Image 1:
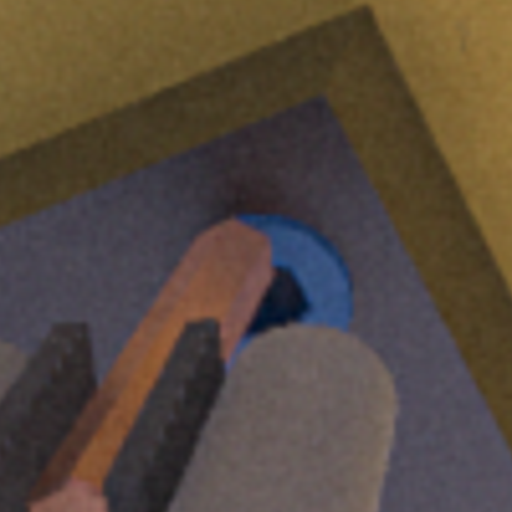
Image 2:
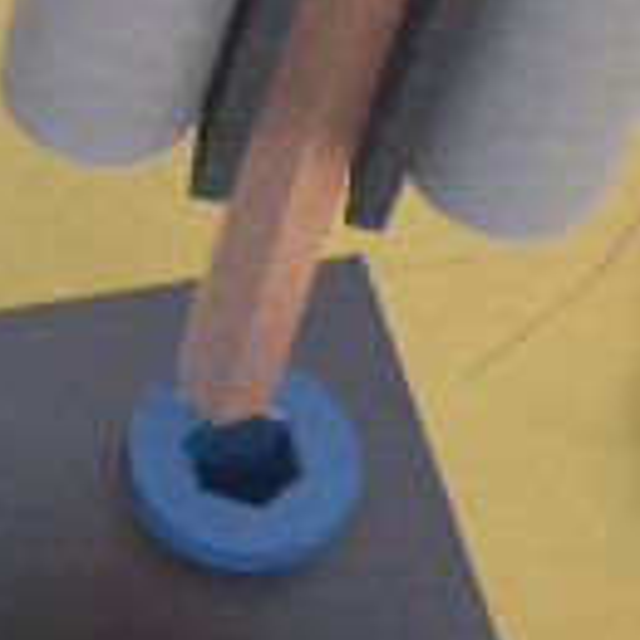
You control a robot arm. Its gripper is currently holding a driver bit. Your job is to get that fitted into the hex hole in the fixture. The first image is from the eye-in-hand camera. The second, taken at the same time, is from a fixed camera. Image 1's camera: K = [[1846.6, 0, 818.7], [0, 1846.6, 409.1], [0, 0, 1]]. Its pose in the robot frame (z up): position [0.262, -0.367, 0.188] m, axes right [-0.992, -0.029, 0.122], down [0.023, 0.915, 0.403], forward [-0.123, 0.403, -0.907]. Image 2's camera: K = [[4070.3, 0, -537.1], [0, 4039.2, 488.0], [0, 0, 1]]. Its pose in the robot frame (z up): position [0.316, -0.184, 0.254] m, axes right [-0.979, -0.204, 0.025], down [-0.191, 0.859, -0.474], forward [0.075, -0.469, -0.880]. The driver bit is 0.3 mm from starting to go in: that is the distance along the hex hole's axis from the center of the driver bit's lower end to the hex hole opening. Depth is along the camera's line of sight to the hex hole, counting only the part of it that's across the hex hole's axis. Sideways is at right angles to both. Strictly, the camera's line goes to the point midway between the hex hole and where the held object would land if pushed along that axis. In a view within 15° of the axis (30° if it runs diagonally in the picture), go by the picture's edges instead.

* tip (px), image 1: (236, 254)
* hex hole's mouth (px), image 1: (264, 302)
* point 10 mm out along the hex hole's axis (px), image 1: (245, 347)
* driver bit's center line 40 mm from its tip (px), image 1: (109, 472)
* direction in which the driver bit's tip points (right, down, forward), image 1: [-0.08, -0.42, 0.90]
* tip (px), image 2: (223, 382)
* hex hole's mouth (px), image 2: (243, 451)
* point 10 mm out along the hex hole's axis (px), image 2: (277, 370)
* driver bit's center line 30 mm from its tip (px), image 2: (306, 116)
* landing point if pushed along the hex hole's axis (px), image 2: (222, 384)
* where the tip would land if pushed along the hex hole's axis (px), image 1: (237, 252)

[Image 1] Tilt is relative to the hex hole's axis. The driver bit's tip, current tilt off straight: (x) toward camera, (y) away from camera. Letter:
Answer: x

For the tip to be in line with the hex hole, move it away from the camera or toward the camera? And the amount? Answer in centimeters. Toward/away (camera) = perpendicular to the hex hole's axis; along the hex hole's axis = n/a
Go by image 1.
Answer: away, 0.31 cm

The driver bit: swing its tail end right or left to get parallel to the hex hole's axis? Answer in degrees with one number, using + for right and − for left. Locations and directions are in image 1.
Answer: 1

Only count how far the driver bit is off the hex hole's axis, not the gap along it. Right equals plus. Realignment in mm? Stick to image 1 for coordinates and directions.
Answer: 3.7 mm

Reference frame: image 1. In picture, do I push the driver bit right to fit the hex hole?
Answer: Yes

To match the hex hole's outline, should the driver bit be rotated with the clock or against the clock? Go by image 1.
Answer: against

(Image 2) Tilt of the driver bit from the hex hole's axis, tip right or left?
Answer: right

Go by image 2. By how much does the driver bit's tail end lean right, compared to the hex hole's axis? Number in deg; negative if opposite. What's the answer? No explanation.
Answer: -2
